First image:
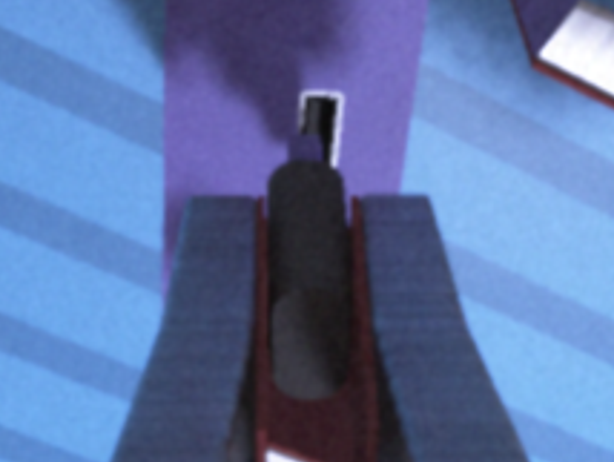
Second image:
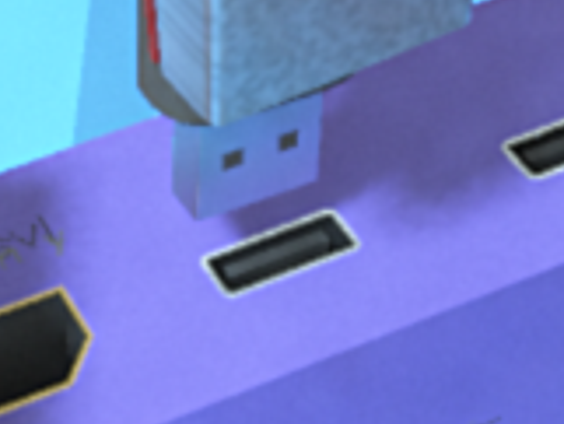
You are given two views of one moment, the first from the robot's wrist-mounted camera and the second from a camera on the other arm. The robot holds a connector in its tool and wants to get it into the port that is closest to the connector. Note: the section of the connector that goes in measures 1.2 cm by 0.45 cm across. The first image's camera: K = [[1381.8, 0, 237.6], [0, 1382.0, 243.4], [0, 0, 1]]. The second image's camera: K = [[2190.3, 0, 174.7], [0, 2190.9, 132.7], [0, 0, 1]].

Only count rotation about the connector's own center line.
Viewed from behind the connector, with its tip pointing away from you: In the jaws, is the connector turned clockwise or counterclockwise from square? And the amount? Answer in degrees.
0°

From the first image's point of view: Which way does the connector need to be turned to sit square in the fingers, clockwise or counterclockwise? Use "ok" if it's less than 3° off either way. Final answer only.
ok

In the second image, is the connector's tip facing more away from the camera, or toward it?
Away
